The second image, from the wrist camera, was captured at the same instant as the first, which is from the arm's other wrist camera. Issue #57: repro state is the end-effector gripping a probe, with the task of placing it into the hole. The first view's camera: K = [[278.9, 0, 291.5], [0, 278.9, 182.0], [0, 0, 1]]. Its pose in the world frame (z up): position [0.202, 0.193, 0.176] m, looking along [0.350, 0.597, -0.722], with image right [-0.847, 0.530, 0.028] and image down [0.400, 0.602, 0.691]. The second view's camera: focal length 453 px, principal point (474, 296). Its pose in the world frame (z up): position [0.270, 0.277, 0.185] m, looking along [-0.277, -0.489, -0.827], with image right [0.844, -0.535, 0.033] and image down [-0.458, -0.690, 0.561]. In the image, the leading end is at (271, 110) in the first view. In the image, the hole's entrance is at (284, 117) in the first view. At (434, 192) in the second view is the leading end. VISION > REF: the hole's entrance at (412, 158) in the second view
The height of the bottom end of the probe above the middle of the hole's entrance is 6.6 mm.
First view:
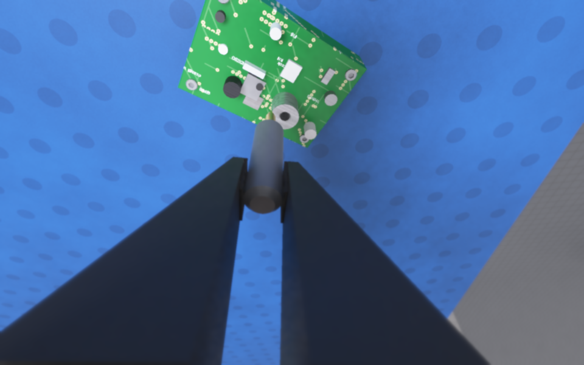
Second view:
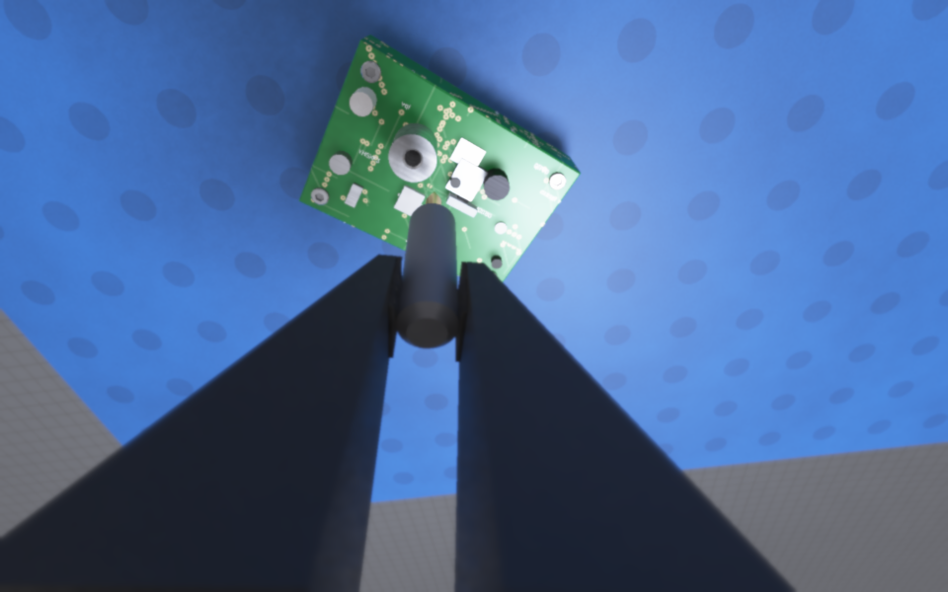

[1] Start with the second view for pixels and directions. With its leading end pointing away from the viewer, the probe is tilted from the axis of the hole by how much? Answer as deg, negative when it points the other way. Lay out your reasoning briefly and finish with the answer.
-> If it were straight, the probe would be seen about 21° from end-on
It's seen about 24° from end-on
Its back end leans 24 - 21 = 3° away from the viewer, so its leading end points toward the viewer
=> -3
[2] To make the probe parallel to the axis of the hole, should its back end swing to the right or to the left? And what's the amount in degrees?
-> left, 2 deg
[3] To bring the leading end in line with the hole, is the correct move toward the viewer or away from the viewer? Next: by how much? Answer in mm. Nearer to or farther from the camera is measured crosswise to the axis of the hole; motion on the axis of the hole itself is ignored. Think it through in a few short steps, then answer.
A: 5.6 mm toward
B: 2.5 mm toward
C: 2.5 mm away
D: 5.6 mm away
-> The second view: leading end at (434, 192), hole at (412, 158)
The first view: leading end at (271, 110), hole at (284, 117)
Let g be the gap along the axis, d the offset away from the second view's camera, and s the offset to the right in the second view
s ≈ 7.3 mm
In the second view it looks 6.7 mm out along the axis: 0.31 g + 0.95 d - 0.09 s = 6.7
In the first view it looks -2.7 mm out along the axis: 0.51 g - 0.84 d - 0.2 s = -2.7
Solving: g = 6.7 mm, d = 5.6 mm
=> A
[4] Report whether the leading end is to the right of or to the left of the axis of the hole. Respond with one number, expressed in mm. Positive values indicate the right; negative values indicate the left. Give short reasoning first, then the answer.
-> Leading end at (434, 192), hole at (412, 158)
Gap along the axis ≈ 6.6 mm
Pushed straight in, it lands at (435, 183)
Its miss has a component of 26.4 px to the right
Scale that way ≈ 3.63 px/mm
Offset = 26.4 / 3.63 = 7.3 mm
=> 7.3
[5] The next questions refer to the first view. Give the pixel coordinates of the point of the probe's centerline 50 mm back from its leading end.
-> (264, 187)
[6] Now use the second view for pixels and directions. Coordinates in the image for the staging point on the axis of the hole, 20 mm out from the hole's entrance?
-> (406, 184)
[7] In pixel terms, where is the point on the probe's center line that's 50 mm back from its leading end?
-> (428, 306)
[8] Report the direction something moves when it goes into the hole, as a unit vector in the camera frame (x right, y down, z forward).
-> [-0.03, -0.56, 0.83]
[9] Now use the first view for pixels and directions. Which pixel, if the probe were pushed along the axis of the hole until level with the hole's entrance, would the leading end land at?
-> (271, 103)
